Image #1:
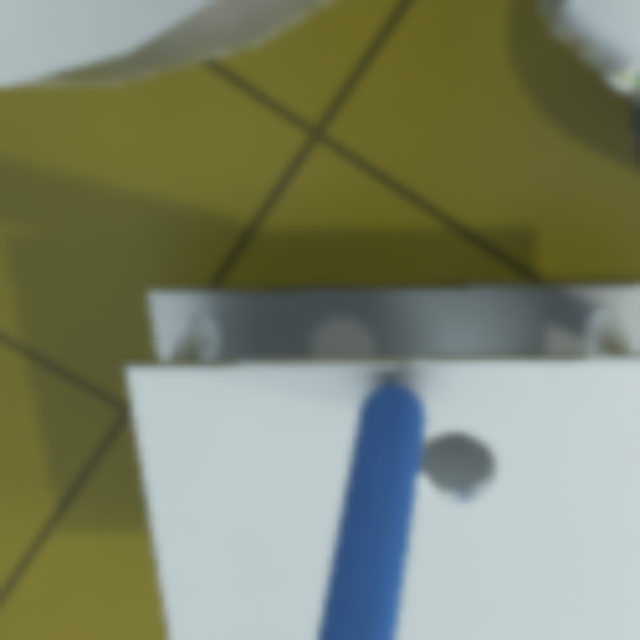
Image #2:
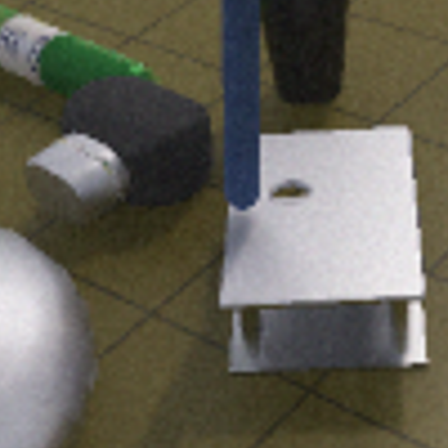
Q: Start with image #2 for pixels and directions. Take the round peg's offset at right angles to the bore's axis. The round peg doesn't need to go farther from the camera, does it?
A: Yes, it does.
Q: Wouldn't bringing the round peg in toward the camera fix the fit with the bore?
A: No
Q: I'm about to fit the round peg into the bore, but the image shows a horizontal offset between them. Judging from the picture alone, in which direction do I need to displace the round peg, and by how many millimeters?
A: Right, 11 mm.
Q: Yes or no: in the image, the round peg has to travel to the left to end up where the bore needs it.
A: No
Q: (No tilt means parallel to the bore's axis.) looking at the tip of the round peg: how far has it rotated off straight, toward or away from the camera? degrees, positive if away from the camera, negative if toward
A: +4°
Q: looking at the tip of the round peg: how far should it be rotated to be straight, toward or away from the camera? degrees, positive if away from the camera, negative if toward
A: -4°
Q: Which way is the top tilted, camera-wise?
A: Toward the camera.
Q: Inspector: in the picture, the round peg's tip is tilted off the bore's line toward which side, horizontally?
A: Left
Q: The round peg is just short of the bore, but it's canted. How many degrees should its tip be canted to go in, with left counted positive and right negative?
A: -5°
